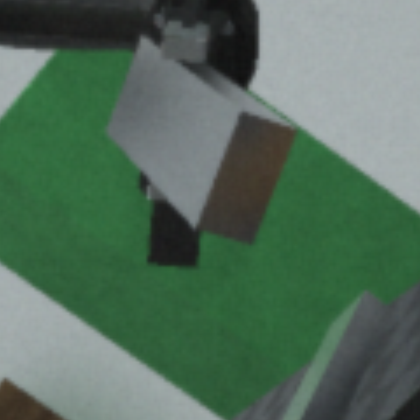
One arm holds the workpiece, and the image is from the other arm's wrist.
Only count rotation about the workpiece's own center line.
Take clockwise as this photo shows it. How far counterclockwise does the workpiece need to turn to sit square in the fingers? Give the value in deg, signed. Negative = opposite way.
16.5

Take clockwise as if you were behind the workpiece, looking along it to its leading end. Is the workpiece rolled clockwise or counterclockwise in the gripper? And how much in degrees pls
16.5 deg counterclockwise

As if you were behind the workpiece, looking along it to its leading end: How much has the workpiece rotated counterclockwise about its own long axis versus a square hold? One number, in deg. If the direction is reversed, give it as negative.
16.5

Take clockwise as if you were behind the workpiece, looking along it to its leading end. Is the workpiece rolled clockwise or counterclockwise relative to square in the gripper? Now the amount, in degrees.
16.5 deg counterclockwise
